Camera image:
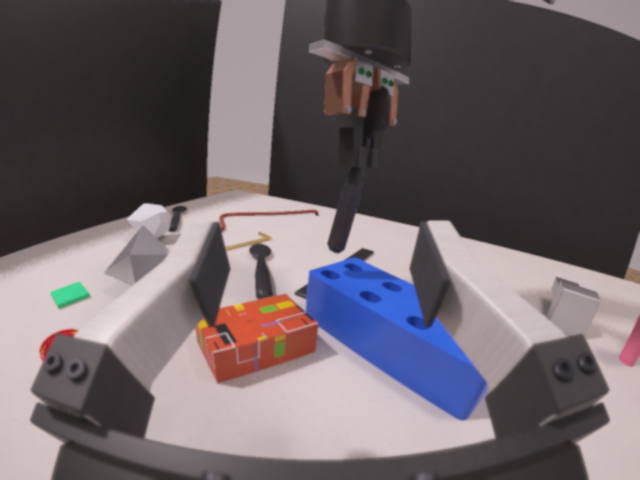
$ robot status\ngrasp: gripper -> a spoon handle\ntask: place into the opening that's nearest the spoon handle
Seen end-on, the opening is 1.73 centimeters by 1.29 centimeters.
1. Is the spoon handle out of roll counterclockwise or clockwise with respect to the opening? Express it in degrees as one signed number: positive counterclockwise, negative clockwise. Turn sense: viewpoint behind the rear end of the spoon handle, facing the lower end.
0
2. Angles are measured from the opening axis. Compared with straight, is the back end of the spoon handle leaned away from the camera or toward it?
Away from the camera
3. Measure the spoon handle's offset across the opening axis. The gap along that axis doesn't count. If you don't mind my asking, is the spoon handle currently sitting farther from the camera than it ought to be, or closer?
farther
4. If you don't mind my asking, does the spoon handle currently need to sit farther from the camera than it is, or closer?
closer
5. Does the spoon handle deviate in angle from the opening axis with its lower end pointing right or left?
Left
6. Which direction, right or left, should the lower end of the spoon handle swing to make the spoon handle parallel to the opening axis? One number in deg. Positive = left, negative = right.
-9
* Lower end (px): (334, 251)
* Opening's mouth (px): (330, 274)
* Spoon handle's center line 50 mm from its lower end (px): (352, 189)
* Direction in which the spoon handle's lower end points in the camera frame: [-0.26, 0.93, 0.28]
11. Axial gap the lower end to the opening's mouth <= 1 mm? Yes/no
No
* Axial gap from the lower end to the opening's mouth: 18.8 mm
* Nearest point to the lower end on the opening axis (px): (333, 252)
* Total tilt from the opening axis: 10 degrees
